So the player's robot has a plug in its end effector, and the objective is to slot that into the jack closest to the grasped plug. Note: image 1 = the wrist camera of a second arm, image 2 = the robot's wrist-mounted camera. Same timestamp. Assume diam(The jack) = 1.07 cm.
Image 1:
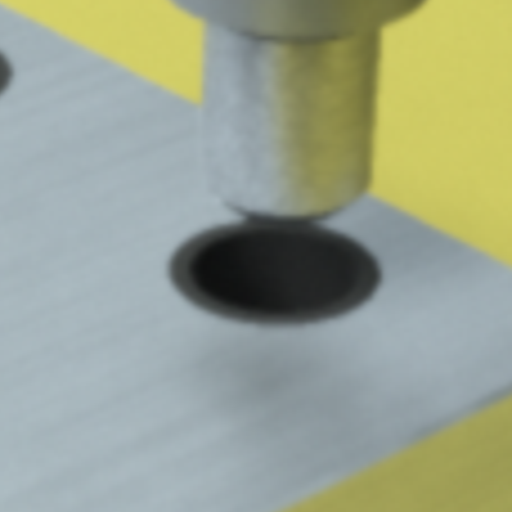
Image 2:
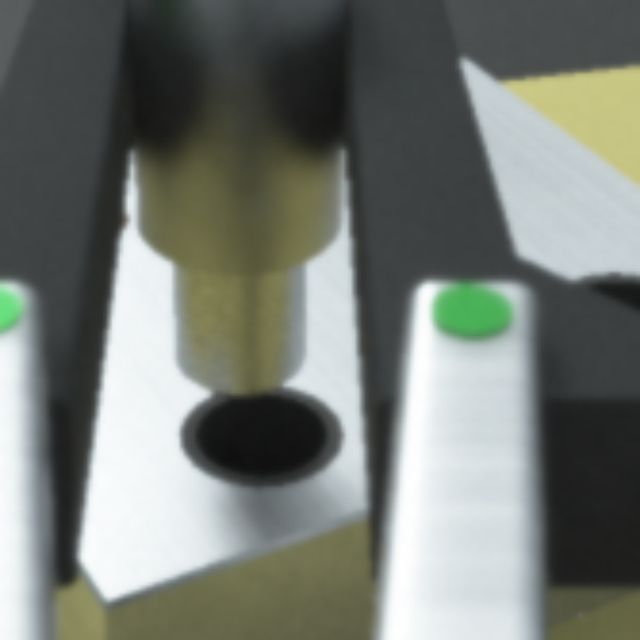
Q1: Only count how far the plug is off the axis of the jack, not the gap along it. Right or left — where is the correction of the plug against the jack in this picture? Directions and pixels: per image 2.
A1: Right
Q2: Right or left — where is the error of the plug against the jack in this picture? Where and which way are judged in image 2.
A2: Left
